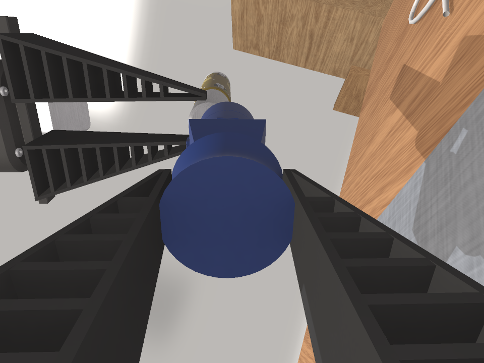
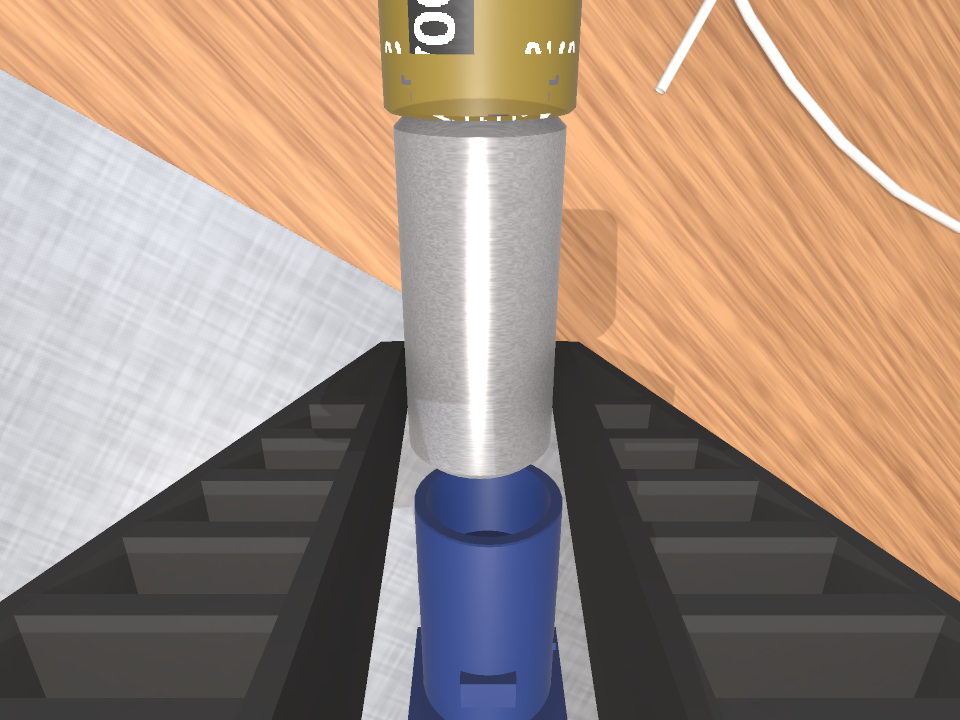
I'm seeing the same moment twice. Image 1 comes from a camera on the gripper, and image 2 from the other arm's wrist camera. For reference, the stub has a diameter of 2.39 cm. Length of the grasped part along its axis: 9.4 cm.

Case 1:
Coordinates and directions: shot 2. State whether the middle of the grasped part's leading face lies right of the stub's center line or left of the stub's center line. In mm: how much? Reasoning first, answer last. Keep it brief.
Leading end at x=488, y=496, stub at x=480, y=444
Gap along the axis ≈ 18.6 mm
Pushed straight on, it lands at x=488, y=413
Its miss has a component of 8.7 px right
Scale that way ≈ 5.62 px/mm
Offset = 8.7 / 5.62 = 1.5 mm
So: Right, 1.5 mm
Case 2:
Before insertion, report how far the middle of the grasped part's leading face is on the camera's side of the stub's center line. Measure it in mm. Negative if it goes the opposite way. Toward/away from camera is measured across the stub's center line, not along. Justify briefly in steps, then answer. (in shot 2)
Shot 2: leading end at x=488, y=496, stub at x=480, y=444
Shot 1: leading end at x=227, y=130, stub at x=208, y=124
Let g be the gap along the axis, d the offset away from shot 2's camera, and s the offset to the right in shot 2
s ≈ 1.6 mm
In shot 2 it looks 10.0 mm out along the axis: 0.84 g - 0.54 d = 10.0
In shot 1 it looks 9.8 mm across the axis (right is positive): 0.97 d - 0.23 s = 9.8
Solving: g = 18.6 mm, d = 10.5 mm
So: -10.5
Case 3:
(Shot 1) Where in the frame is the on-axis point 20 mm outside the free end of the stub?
x=206, y=134
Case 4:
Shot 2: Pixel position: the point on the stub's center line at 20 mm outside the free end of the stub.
x=480, y=537
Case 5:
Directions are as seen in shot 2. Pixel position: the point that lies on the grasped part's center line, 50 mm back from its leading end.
x=487, y=675
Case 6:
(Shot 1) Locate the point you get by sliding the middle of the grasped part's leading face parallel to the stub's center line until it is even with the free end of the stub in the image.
x=227, y=121
